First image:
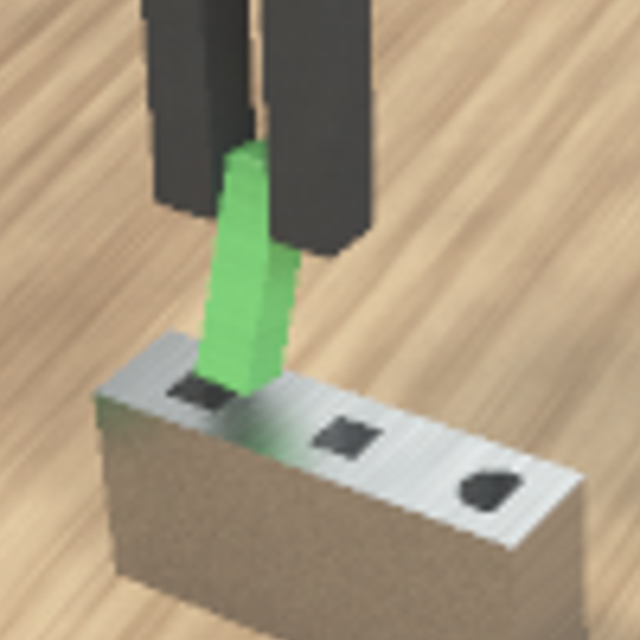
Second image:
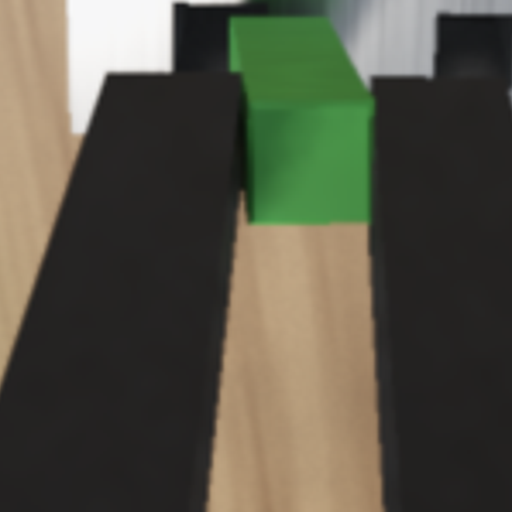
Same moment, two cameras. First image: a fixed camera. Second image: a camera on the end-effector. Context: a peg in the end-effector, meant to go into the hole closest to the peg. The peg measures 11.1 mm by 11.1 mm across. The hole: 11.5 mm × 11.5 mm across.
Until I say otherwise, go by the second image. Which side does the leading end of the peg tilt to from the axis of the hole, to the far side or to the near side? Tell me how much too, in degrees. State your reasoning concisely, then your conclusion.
Leading end at (278,63)
30 mm back along its center line: (298,126)
If it were straight, that would be at (269,195)
The difference has a component of 67.1 px to the near side
At about 9.27 px/mm, that's 67.1 / 9.27 = 7.2 mm
Its tail end leans asin(7.2 / 30) = 14° that way, so its leading end points to the far side
Final answer: far side, 14 degrees
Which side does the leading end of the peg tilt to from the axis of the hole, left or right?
left
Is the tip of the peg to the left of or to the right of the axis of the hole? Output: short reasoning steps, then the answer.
Leading end at (278,63), hole at (218,46)
Gap along the axis ≈ 4.7 mm
Pushed straight in, it lands at (279,46)
Its miss has a component of 60.2 px right
Scale that way ≈ 8.51 px/mm
Offset = 60.2 / 8.51 = 7.1 mm
Final answer: right
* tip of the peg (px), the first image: (237,377)
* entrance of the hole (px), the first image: (207,387)
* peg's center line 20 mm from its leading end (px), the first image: (253,277)
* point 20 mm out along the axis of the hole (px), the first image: (198,296)
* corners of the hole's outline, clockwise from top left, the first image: (163,394), (200,362), (251,380), (214,412)
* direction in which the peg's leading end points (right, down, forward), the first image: [-0.10, 0.86, 0.50]
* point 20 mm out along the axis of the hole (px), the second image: (206,125)
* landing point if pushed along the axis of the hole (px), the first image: (239,398)
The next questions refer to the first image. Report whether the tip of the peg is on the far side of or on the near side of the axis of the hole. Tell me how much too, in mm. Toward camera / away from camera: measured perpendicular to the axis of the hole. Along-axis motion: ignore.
near side, 4.4 mm
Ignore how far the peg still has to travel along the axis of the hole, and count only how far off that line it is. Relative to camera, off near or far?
Near
